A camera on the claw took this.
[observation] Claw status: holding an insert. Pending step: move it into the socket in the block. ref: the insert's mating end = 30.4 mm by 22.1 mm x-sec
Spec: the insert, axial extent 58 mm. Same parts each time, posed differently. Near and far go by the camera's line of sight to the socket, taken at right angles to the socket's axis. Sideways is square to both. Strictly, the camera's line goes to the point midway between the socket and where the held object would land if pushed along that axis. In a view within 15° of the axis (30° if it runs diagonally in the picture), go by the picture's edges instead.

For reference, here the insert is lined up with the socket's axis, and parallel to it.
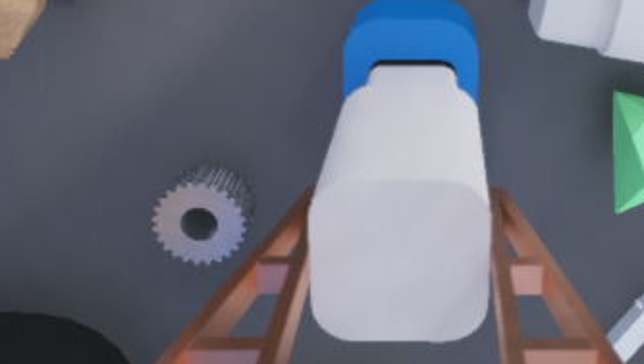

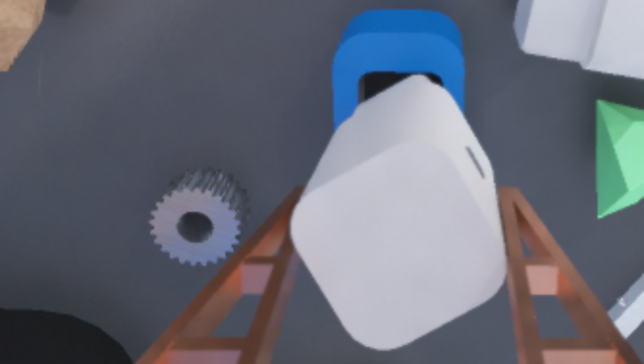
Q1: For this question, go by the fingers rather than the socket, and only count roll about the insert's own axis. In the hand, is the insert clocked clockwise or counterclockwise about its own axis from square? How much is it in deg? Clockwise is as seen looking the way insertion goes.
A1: Counterclockwise, 30°
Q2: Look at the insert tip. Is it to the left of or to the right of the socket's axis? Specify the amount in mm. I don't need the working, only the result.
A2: Right, 4 mm
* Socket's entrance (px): (400, 125)

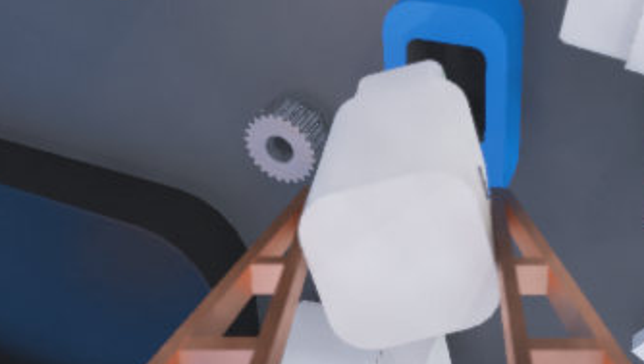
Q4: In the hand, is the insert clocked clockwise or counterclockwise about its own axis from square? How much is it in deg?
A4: Counterclockwise, 16°
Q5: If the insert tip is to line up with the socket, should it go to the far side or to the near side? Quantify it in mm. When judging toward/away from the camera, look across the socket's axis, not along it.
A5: Near side, 3 mm
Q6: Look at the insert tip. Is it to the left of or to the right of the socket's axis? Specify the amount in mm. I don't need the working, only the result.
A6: Left, 3 mm
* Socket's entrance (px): (445, 93)
